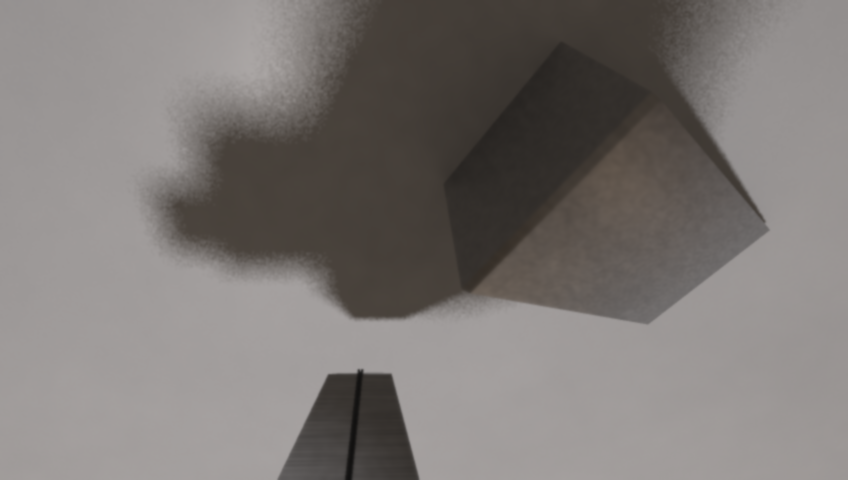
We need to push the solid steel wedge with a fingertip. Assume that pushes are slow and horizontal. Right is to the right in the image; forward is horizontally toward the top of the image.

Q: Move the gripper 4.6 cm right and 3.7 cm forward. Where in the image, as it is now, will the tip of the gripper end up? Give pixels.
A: (562, 268)

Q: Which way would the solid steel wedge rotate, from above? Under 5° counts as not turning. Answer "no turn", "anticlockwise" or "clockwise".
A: no turn

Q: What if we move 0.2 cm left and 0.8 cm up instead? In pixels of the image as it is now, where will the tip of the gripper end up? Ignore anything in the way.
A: (350, 416)

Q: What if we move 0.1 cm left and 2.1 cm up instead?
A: (348, 466)

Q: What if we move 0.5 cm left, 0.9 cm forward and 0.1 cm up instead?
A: (340, 369)

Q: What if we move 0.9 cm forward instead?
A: (359, 362)

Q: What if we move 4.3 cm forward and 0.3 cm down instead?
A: (348, 239)

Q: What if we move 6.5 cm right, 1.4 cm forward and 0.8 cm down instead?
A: (608, 320)
